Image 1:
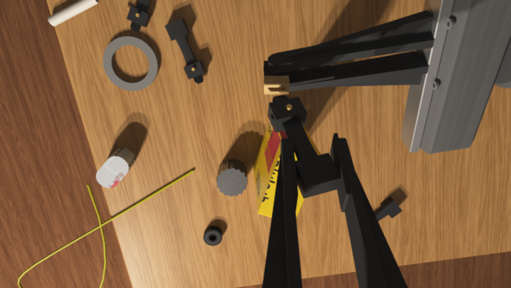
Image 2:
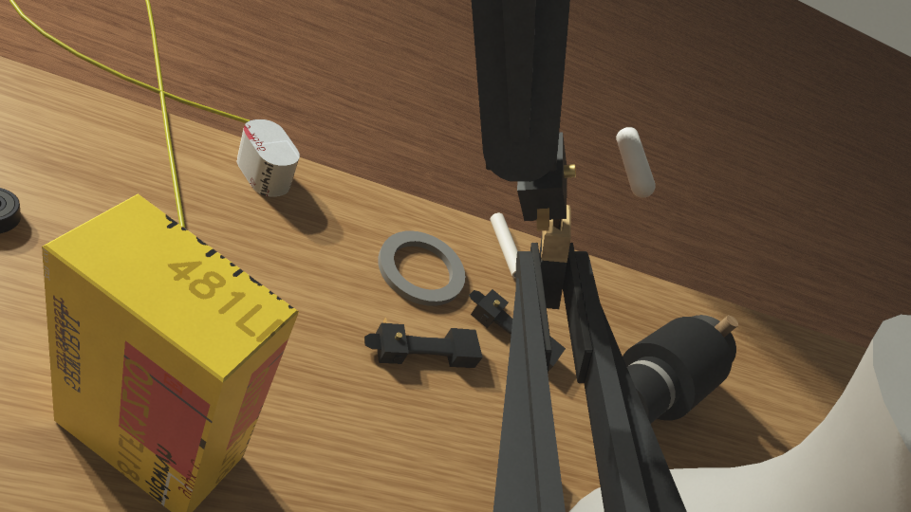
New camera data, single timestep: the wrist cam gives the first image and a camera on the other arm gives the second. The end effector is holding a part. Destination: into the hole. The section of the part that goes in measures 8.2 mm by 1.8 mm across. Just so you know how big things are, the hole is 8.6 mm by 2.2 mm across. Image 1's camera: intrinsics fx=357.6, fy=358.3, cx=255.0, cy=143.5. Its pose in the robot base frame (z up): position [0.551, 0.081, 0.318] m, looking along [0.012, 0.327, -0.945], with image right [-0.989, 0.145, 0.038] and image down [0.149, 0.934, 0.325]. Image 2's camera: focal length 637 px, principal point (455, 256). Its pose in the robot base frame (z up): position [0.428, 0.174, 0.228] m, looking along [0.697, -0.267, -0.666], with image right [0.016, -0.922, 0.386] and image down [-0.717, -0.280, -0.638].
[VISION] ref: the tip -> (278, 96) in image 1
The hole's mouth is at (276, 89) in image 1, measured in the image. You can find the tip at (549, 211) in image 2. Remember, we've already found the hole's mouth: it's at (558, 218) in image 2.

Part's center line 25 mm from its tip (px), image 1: (296, 134)
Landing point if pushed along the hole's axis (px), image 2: (548, 219)
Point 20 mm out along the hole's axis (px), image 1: (278, 114)
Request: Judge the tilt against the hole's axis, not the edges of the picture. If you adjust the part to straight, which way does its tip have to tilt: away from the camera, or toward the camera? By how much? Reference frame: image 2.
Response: Toward the camera, 19 degrees
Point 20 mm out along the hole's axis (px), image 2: (568, 143)
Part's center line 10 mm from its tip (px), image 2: (544, 183)
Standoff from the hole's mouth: 2.4 mm
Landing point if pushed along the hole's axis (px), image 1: (277, 93)
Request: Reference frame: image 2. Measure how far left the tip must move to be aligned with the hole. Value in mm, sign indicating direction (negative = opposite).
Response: -2.3
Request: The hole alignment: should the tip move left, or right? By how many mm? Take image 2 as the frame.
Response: 2.3 mm right
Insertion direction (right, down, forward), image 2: [-0.01, 0.76, 0.65]
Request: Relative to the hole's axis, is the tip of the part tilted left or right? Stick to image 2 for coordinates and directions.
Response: Right
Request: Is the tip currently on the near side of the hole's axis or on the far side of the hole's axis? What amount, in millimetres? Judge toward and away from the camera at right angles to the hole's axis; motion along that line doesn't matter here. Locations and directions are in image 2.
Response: 0.8 mm to the near side
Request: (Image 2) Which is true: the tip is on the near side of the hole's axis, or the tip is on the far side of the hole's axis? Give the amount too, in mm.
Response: 0.8 mm to the near side
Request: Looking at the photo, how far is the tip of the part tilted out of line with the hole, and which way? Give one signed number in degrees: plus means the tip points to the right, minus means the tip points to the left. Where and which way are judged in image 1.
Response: -16°
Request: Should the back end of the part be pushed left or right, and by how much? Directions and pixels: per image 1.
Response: Left, 16°
